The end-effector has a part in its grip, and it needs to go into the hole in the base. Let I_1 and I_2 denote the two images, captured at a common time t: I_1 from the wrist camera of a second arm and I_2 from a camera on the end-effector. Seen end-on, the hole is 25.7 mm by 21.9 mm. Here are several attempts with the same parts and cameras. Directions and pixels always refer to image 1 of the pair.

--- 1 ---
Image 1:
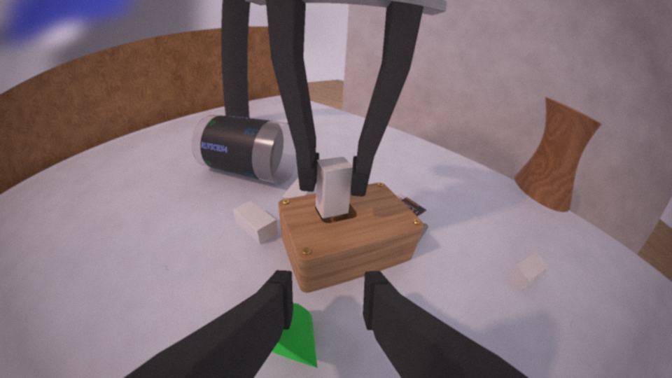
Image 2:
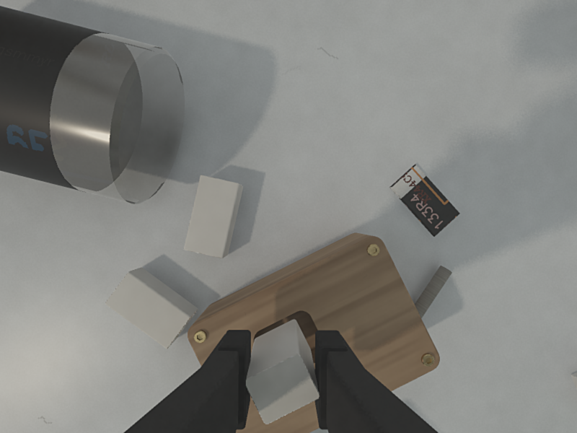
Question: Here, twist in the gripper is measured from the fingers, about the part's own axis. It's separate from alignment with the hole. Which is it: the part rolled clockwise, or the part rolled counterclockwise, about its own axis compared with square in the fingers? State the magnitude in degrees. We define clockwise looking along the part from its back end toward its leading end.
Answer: 27° counterclockwise
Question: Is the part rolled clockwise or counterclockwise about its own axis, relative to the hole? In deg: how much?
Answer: 0°
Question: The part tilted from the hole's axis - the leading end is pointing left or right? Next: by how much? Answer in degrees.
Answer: 0°
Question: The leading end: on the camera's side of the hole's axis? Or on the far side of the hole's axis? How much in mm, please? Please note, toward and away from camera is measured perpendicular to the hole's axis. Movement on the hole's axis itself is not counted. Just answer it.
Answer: 0 mm
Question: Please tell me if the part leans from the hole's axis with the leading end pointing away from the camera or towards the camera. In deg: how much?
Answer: 0°
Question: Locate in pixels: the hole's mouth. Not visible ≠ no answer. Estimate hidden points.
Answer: (336, 210)

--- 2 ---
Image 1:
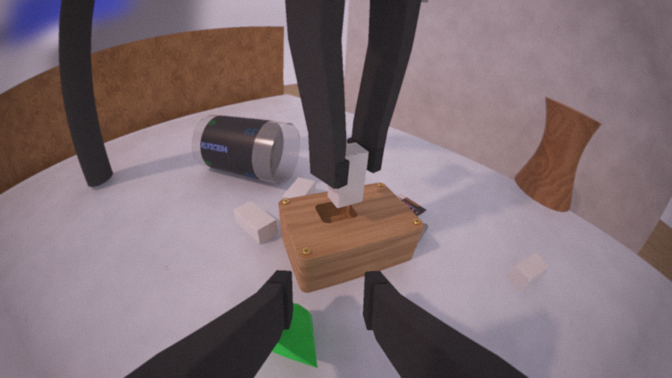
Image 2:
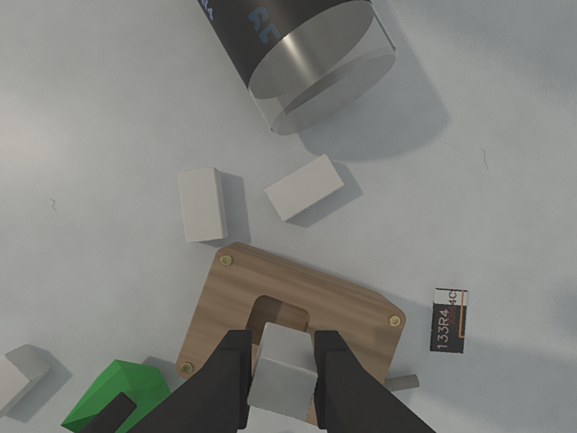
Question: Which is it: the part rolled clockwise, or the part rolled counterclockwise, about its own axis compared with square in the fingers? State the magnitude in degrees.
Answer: 15° clockwise
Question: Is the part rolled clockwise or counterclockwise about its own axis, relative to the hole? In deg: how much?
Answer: 4° counterclockwise
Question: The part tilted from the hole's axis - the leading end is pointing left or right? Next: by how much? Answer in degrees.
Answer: 1° right
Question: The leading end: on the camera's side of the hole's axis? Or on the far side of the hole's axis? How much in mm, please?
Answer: 1 mm to the camera's side
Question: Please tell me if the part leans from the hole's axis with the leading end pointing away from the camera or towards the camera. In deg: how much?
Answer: 0°
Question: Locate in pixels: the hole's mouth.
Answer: (336, 210)

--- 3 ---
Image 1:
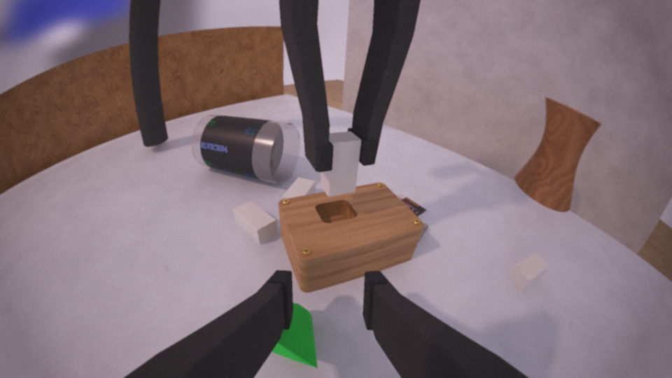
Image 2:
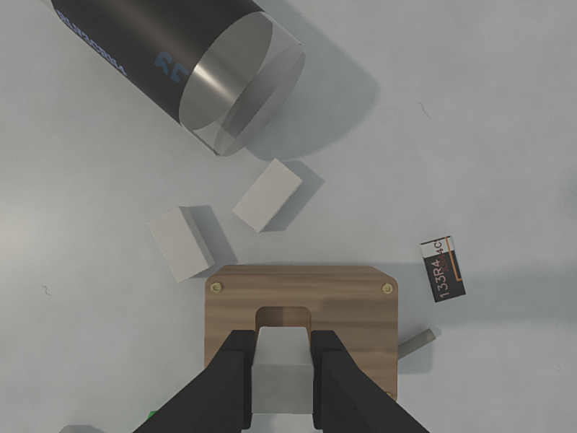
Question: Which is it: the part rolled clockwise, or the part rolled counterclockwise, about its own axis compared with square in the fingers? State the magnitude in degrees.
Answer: 0°
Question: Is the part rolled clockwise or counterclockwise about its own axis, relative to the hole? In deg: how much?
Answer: 0°
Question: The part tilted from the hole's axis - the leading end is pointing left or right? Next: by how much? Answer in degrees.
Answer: 0°
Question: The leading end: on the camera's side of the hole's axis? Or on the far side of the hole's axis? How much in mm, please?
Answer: 0 mm
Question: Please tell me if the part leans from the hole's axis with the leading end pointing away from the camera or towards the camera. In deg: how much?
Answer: 0°
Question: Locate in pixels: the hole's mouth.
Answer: (336, 210)
